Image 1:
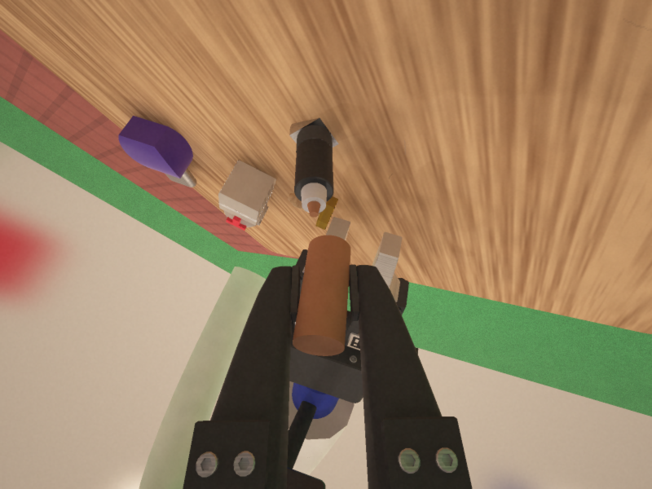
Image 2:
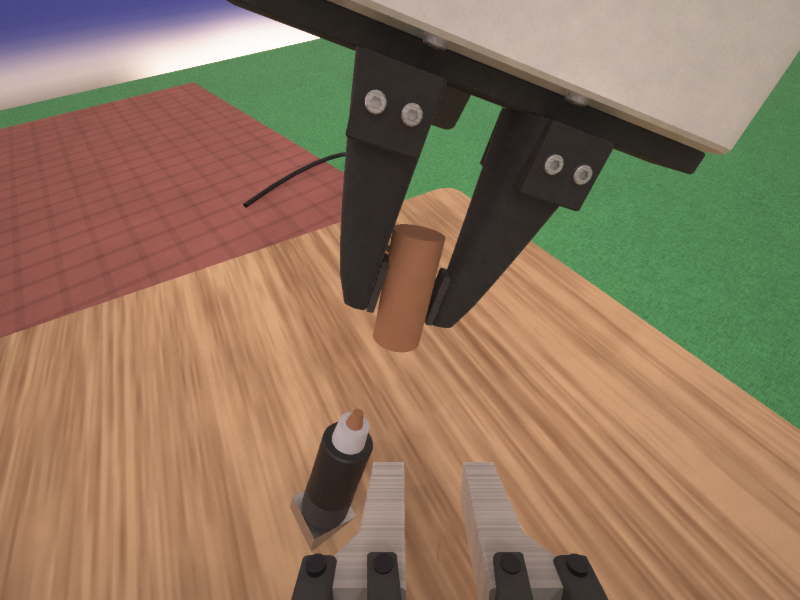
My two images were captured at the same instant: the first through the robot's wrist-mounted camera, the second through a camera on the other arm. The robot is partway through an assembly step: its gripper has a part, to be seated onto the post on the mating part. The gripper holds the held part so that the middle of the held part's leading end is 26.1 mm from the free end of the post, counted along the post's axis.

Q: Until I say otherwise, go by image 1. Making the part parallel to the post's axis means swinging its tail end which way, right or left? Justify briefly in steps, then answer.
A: Leading end at [329, 248]
30 mm back along its center line: [321, 320]
If it were straight, that would be at [331, 323]
The difference has a component of 10.4 px left
At about 3.06 px/mm, that's 10.4 / 3.06 = 3.4 mm
Its tail end leans asin(3.4 / 30) = 7° that way, so its leading end points right
Final answer: Right

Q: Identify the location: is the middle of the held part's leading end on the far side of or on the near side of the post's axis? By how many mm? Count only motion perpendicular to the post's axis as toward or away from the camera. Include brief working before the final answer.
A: Image 1: leading end at [329, 248], post at [313, 214]
Image 2: leading end at [396, 339], post at [358, 412]
Let g be the gap along the axis, d the offset away from image 1's camera, and s the offset to the right in image 1
s ≈ 6.5 mm
In image 1 it looks 12.7 mm out along the axis: 0.75 g + 0.66 d - 0.02 s = 12.7
In image 2 it looks 26.9 mm out along the axis: 0.72 g - 0.67 d + 0.17 s = 26.9
Solving: g = 26.2 mm, d = -10.3 mm
Final answer: 10.3 mm to the near side

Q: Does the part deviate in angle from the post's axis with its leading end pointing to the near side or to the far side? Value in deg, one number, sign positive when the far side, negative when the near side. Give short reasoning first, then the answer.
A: Leading end at [329, 248]
30 mm back along its center line: [321, 320]
If it were straight, that would be at [331, 323]
The difference has a component of 1.8 px to the near side
At about 1.22 px/mm, that's 1.8 / 1.22 = 1.5 mm
Its tail end leans asin(1.5 / 30) = 3° that way, so its leading end points to the far side
Final answer: 3

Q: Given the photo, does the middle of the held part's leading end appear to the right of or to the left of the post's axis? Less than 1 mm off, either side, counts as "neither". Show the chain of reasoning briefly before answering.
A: Leading end at [329, 248], post at [313, 214]
Gap along the axis ≈ 26.1 mm
Pushed straight on, it lands at [328, 198]
Its miss has a component of 14.7 px right
Scale that way ≈ 2.28 px/mm
Offset = 14.7 / 2.28 = 6.4 mm
Final answer: Right

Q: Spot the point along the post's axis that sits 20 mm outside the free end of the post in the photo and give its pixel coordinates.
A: [313, 251]

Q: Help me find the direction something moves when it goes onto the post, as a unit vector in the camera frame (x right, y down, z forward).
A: [-0.01, -0.81, 0.59]

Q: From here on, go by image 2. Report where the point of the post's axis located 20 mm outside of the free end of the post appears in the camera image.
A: [374, 368]

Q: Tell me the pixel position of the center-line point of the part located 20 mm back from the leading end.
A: [407, 287]

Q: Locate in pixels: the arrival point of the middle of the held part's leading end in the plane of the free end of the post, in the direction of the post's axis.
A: [375, 394]
